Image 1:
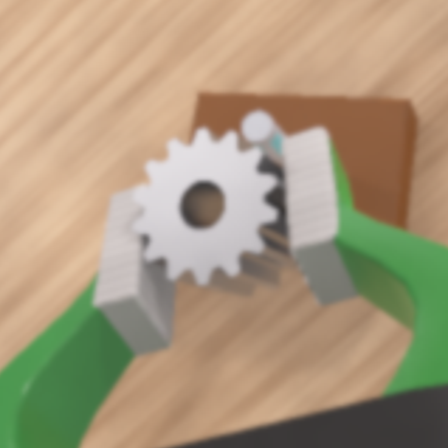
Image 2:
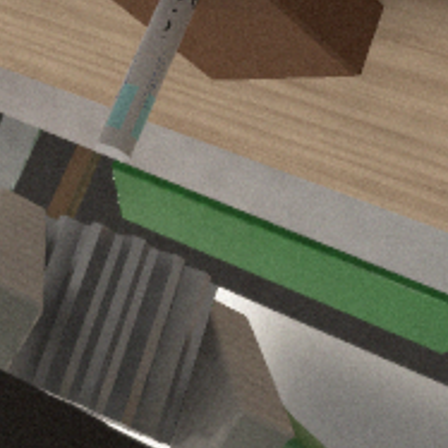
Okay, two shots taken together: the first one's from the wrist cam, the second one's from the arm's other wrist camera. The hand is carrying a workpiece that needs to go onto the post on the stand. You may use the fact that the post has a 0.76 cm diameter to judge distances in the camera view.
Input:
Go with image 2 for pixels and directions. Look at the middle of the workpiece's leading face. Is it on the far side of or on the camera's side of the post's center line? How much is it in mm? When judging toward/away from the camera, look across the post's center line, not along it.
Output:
Camera's side, 29.1 mm
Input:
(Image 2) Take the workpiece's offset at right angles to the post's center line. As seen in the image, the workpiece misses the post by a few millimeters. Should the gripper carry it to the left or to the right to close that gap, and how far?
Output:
To the left, 9.4 mm
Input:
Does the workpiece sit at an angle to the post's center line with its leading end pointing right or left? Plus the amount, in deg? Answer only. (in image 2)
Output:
Left, 3.0 deg
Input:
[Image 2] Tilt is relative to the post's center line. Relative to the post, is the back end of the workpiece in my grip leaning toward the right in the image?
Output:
Yes
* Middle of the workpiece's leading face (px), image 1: (246, 227)
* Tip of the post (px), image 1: (256, 126)
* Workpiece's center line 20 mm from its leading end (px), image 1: (208, 208)
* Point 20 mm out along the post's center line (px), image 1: (228, 96)
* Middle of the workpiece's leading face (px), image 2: (127, 254)
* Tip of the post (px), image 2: (111, 152)
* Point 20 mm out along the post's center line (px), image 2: (70, 247)
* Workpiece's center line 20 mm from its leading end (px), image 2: (81, 385)
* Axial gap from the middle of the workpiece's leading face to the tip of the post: 21.5 mm
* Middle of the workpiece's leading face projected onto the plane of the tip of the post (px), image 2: (178, 131)
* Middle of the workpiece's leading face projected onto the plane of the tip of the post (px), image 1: (277, 248)
